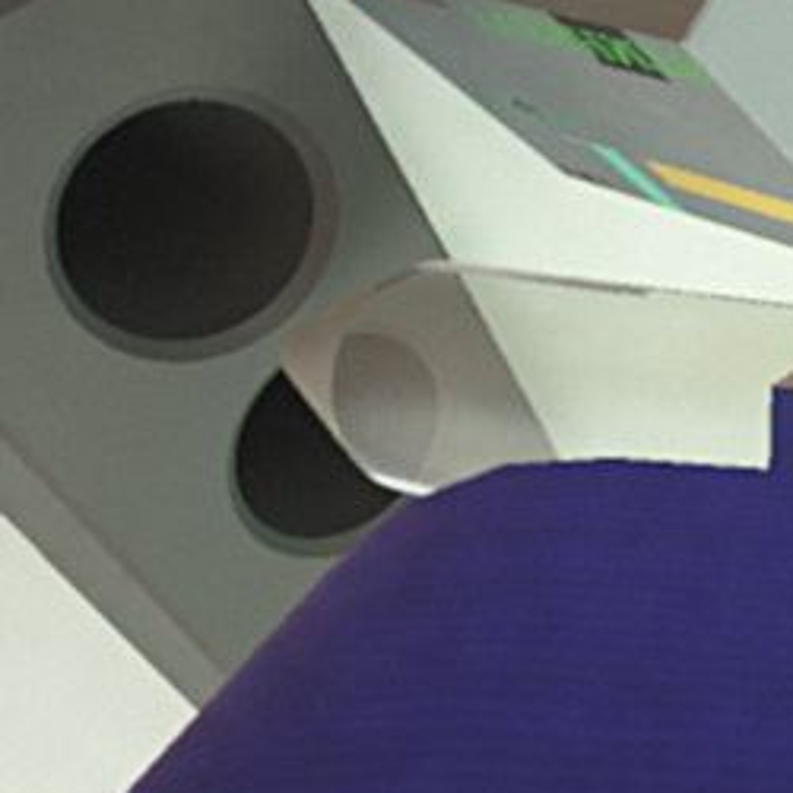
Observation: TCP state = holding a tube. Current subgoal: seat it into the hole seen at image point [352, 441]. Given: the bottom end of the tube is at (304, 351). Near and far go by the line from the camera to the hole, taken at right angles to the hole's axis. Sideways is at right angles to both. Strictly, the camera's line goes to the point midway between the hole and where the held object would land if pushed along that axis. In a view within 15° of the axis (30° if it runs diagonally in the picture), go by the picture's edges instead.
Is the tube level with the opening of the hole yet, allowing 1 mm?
No

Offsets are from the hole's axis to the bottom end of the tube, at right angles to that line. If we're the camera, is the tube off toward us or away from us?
toward us

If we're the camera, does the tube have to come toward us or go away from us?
away from us

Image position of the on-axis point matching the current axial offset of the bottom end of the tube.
(390, 461)

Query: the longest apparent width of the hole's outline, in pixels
231

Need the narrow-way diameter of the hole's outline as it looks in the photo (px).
176

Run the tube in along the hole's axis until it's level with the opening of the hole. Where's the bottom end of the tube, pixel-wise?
(264, 332)

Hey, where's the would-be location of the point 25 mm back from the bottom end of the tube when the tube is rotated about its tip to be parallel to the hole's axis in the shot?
(436, 414)

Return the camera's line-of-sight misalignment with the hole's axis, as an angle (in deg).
39

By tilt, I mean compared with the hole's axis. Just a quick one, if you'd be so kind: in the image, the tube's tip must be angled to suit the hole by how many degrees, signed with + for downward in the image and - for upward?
-9°

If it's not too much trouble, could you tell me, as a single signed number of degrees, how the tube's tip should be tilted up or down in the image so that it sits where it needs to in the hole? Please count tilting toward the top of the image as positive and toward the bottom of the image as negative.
+9°

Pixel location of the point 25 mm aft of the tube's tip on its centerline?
(448, 377)

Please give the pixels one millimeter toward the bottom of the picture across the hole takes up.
7.9

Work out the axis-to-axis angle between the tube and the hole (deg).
10
